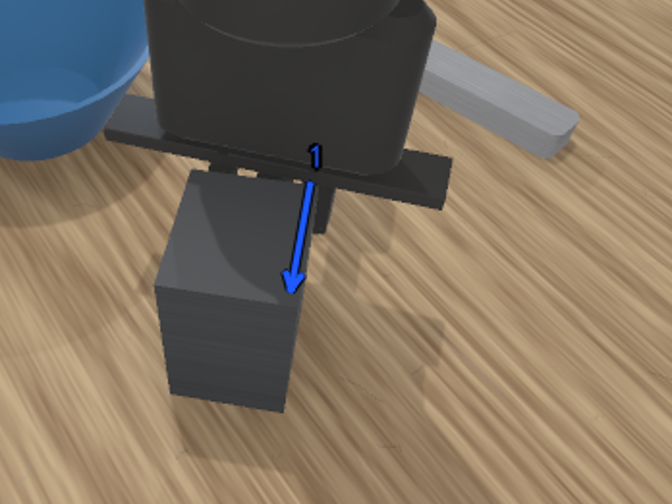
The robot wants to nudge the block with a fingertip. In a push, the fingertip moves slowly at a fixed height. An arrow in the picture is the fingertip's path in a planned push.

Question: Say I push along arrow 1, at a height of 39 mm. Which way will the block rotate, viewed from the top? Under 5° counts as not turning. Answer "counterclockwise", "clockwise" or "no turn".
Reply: clockwise
